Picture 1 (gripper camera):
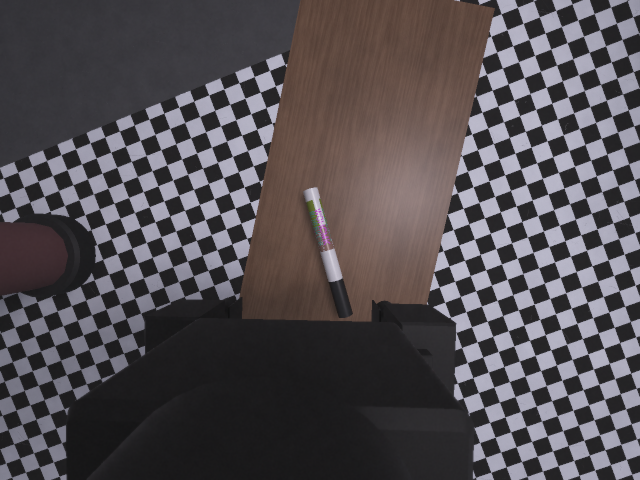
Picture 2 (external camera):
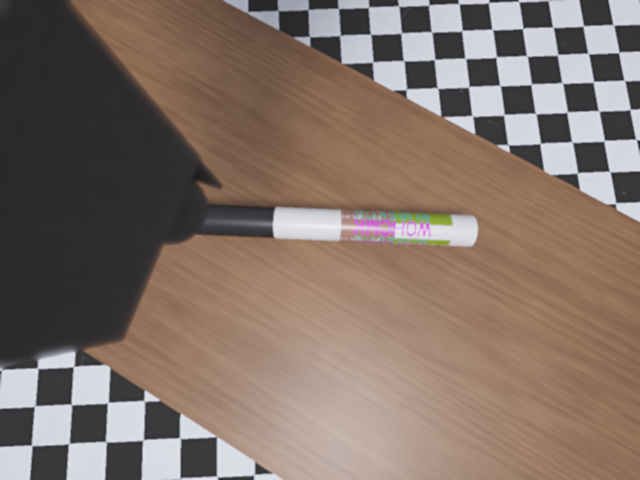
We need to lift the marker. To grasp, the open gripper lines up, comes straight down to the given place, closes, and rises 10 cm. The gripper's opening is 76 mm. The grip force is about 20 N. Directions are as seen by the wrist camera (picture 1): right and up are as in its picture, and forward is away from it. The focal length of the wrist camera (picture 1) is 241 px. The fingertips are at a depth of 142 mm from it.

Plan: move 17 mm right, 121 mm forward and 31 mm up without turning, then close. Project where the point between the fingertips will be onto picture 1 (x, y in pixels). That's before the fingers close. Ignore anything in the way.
(328, 253)

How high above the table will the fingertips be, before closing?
5 mm

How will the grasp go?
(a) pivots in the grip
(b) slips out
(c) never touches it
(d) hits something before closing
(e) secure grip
e

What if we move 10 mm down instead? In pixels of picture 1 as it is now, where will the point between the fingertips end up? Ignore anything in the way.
(306, 335)

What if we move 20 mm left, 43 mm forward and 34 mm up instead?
(283, 256)

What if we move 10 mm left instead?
(290, 318)

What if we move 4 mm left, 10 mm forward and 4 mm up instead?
(300, 307)
